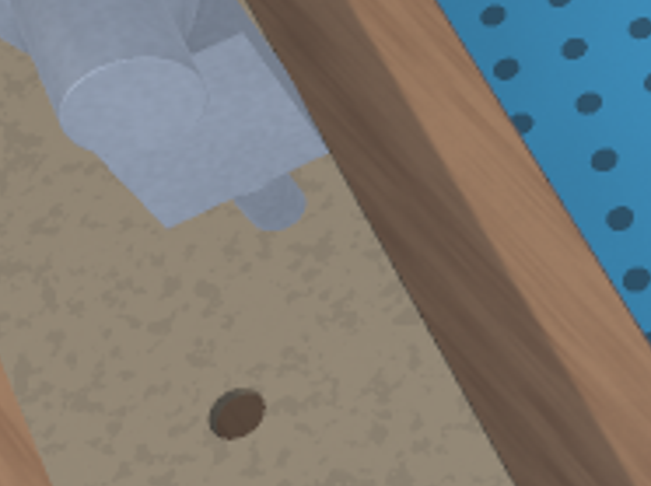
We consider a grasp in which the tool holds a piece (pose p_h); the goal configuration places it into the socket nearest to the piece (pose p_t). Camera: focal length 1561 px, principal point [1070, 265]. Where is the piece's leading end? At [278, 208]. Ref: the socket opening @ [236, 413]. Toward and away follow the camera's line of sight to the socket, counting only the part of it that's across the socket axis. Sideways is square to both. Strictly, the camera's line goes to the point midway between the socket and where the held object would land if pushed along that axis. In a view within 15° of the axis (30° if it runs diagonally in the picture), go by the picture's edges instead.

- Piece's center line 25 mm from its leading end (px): [136, 34]
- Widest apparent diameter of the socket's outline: 61 px
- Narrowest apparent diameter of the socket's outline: 47 px
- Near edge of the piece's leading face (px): [296, 223]
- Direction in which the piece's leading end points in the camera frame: [-0.01, 0.50, 0.87]
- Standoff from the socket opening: 24.9 mm
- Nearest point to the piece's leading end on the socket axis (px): [95, 310]
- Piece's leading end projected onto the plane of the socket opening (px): [391, 322]
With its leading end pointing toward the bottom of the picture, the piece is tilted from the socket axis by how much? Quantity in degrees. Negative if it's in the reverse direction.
+4
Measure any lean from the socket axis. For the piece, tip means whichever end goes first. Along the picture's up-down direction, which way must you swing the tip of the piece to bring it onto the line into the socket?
Upward
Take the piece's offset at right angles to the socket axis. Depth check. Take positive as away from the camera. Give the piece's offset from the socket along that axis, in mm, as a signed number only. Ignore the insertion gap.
-4.8
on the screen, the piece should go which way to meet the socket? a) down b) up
a
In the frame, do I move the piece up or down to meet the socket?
down
